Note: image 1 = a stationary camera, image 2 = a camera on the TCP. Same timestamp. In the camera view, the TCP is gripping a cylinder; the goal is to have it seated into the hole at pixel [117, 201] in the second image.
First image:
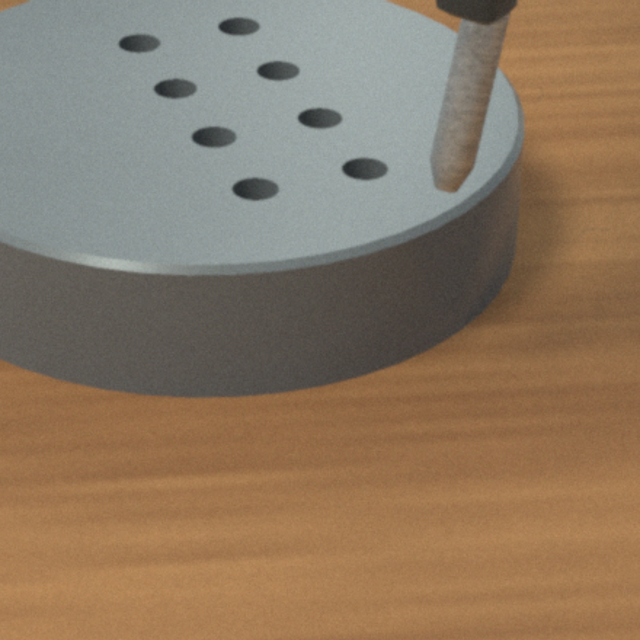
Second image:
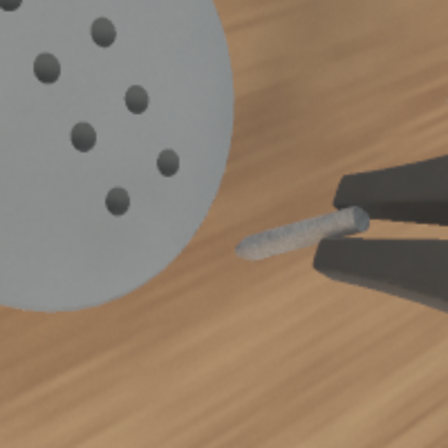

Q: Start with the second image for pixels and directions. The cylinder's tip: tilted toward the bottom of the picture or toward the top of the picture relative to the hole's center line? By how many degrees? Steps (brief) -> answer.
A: Tip at (239, 251)
20 mm back along its center line: (328, 227)
If it were straight, that would be at (319, 258)
The difference has a component of 31.4 px toward the top of the picture
At about 6.15 px/mm, that's 31.4 / 6.15 = 5.1 mm
Its back end leans asin(5.1 / 20) = 15° that way, so its tip points toward the bottom of the picture
Final answer: 15 degrees down
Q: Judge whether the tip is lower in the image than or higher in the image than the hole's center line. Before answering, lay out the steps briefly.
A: Tip at (239, 251), hole at (117, 201)
Gap along the axis ≈ 7.1 mm
Pushed straight in, it lands at (213, 248)
Its miss has a component of 41.0 px toward the bottom of the picture
Scale that way ≈ 5.75 px/mm
Offset = 41.0 / 5.75 = 7.1 mm
Final answer: Lower
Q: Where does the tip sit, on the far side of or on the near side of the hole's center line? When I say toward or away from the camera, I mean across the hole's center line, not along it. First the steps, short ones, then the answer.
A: The second image: tip at (239, 251), hole at (117, 201)
The first image: tip at (445, 188), hole at (255, 189)
Let g be the gap along the axis, d the offset away from the second image's camera, and s the offset downward in the second image
s ≈ 7.1 mm
In the second image it looks 21.4 mm out along the axis: 0.56 g + 0.83 d - 0.03 s = 21.4
In the first image it looks 0.2 mm out along the axis: 0.87 g - 0.13 d - 0.47 s = 0.2
Solving: g = 7.2 mm, d = 21.2 mm
Final answer: Far side
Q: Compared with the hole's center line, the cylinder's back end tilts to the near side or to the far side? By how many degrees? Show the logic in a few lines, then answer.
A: If it were straight, the cylinder would be seen about 41° from end-on
It's seen about 49° from end-on
Its back end leans 49 - 41 = 8° to the far side, so its tip points to the near side
Final answer: 8 degrees to the far side
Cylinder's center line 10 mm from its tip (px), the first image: (468, 91)
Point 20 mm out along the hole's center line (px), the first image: (257, 15)
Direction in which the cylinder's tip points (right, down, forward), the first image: [-0.16, 0.92, 0.35]
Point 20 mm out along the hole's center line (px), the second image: (191, 204)
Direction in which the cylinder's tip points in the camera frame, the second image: [-0.75, 0.19, 0.64]
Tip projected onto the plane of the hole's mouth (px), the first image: (442, 250)
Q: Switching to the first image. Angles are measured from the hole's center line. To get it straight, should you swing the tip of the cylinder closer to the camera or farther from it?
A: farther
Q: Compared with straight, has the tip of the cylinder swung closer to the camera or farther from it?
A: closer
